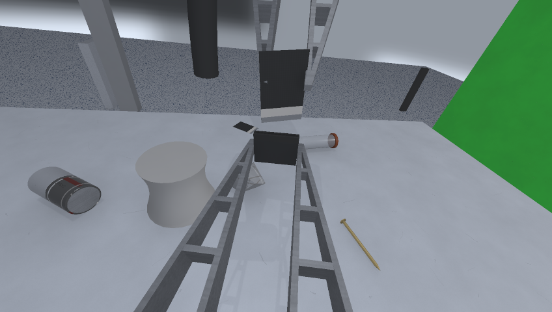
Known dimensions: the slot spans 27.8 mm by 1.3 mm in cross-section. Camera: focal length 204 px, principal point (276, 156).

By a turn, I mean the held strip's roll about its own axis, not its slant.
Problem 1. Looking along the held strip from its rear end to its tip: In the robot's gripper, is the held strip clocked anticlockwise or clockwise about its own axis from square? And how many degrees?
18° anticlockwise
